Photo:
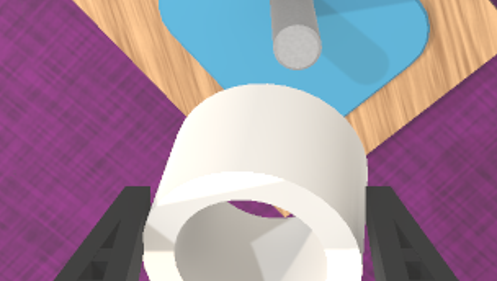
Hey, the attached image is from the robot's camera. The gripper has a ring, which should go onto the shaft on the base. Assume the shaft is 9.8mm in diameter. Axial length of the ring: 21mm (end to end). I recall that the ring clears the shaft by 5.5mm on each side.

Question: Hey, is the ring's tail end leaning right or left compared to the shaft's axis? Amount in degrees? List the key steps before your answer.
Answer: Leading end at (270, 164)
20 mm back along its center line: (250, 258)
If it were straight, that would be at (273, 239)
The difference has a component of 24.8 px left
At about 7.48 px/mm, that's 24.8 / 7.48 = 3.3 mm
Its tail end leans asin(3.3 / 20) = 9° that way, so its leading end points right
Answer: Left, 9°
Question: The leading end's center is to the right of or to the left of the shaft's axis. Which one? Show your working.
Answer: Leading end at (270, 164), shaft at (297, 49)
Gap along the axis ≈ 47.6 mm
Pushed straight on, it lands at (264, 47)
Its miss has a component of 32.8 px left
Scale that way ≈ 4.96 px/mm
Offset = 32.8 / 4.96 = 6.6 mm
Answer: Left
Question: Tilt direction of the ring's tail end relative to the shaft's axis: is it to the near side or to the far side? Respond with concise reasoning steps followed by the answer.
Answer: Leading end at (270, 164)
20 mm back along its center line: (250, 258)
If it were straight, that would be at (273, 239)
The difference has a component of 19.2 px to the far side
At about 6.57 px/mm, that's 19.2 / 6.57 = 2.9 mm
Its tail end leans asin(2.9 / 20) = 8° that way, so its leading end points to the near side
Answer: Far side
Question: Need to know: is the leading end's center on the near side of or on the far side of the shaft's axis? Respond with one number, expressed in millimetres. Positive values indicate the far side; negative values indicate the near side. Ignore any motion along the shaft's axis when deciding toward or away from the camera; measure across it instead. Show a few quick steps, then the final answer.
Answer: Leading end at (270, 164), shaft at (297, 49)
Gap along the axis ≈ 47.6 mm
Pushed straight on, it lands at (264, 47)
Its miss has a component of 4.8 px to the near side
Scale that way ≈ 4.63 px/mm
Offset = 4.8 / 4.63 = 1.0 mm
Answer: -1.0
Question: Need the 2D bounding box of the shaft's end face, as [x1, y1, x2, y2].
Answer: [276, 29, 318, 68]
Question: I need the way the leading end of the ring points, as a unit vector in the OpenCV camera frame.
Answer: [0.13, -0.41, 0.90]
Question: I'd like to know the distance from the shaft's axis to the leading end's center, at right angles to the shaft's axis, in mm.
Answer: 6.7 mm
